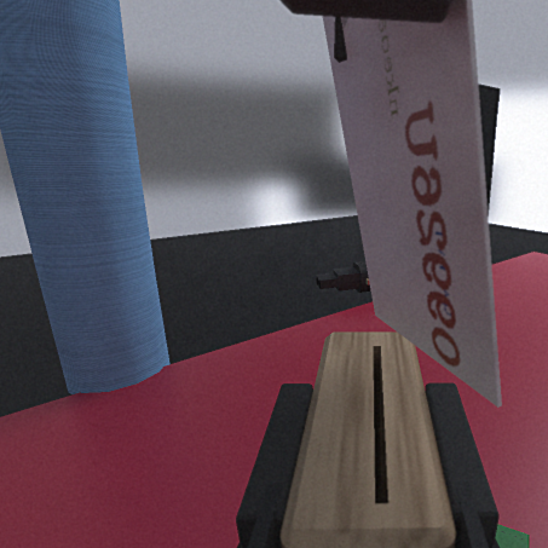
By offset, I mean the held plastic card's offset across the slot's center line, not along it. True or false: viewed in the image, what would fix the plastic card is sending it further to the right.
False

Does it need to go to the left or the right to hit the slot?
left

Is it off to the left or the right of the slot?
right

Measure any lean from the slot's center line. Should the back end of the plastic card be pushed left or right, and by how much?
Right, 10°

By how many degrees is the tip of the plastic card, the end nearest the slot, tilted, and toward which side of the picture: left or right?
10° to the right

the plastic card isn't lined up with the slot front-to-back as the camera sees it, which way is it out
back, away from the camera

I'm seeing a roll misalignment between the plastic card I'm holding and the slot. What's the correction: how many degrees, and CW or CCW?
24° CW

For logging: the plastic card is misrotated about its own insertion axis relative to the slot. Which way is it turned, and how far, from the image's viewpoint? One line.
counterclockwise 24 degrees

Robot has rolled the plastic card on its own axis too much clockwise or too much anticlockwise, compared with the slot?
anticlockwise
